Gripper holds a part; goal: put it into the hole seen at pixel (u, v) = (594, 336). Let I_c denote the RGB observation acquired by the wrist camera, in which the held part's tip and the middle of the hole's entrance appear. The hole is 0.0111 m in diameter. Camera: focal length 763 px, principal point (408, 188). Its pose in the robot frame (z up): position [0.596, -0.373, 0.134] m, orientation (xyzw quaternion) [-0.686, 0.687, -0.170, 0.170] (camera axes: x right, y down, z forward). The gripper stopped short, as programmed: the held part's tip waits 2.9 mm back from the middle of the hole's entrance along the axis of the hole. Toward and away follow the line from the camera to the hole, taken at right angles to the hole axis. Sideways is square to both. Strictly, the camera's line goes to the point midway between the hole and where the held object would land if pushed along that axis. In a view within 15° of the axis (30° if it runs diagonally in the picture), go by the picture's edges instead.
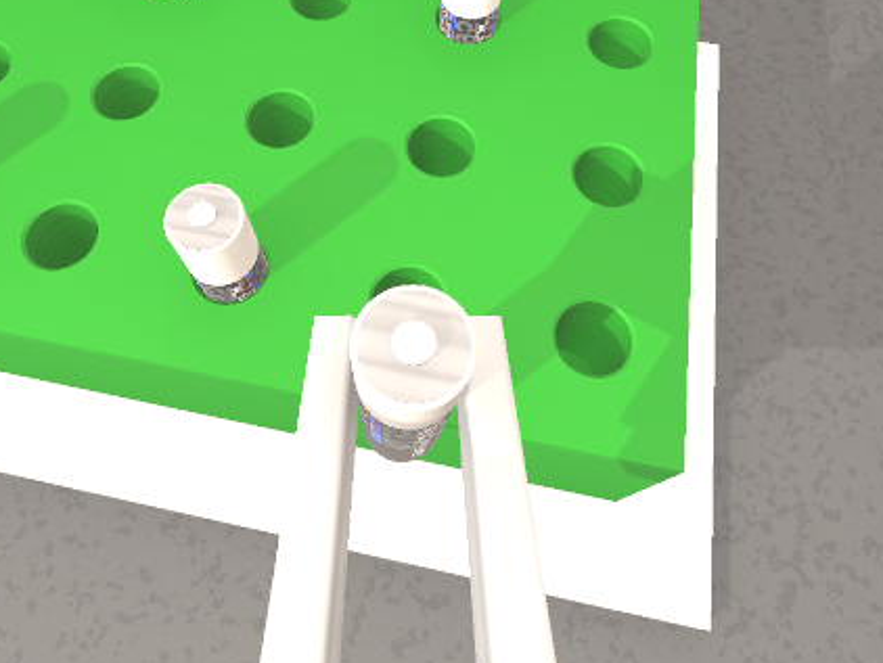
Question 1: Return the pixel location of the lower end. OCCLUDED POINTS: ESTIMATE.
(402, 421)
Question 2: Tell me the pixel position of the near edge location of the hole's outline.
(581, 370)
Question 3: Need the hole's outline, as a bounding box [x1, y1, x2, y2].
[556, 300, 632, 374]
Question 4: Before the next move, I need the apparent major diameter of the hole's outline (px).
80 px
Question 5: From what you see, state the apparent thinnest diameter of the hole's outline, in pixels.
71 px
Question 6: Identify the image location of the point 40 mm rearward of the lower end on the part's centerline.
(412, 355)
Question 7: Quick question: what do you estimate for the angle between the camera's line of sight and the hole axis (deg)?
21°
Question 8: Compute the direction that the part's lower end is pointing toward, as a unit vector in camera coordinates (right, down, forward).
[-0.03, 0.42, 0.91]
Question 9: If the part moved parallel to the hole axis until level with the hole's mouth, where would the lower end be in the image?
(402, 425)
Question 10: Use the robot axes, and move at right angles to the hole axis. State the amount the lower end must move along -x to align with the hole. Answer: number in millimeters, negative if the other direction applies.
-13
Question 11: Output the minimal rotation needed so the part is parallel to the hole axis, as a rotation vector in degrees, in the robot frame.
[-2, 3, 0]
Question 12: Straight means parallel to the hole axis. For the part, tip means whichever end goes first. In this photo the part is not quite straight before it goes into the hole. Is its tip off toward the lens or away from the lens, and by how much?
Away from the lens, 2°
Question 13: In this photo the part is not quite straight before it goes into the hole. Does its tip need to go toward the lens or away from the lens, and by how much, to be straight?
Toward the lens, 2°
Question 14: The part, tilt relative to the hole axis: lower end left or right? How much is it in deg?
left, 3°
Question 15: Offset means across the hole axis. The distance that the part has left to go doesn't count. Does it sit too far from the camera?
No.
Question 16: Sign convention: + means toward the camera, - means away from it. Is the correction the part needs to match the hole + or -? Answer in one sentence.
The correction is -.
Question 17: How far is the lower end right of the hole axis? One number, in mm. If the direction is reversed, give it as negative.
-19
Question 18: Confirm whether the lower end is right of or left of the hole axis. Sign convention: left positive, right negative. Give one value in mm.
+19
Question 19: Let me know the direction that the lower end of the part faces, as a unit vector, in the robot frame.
[0.05, 0.03, -1.00]
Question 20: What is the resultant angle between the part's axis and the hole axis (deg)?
3°
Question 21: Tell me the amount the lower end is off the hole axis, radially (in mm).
31 mm
